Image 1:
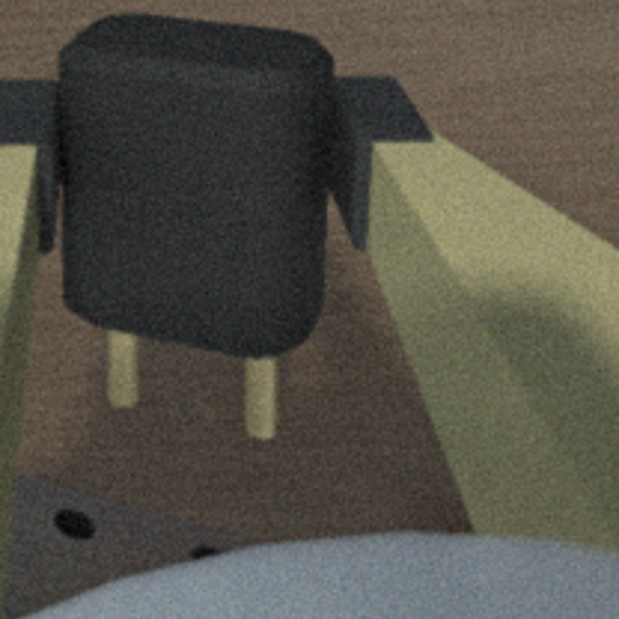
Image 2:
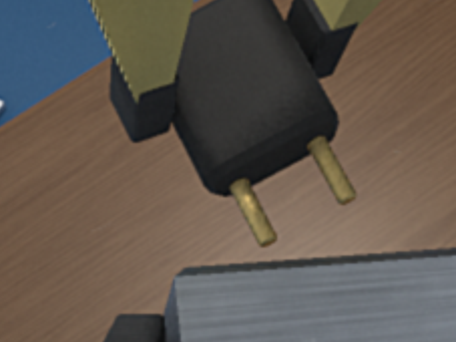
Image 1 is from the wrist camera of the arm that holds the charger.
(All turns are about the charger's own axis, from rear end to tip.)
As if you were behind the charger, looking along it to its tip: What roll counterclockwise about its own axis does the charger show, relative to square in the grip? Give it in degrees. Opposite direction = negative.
-22
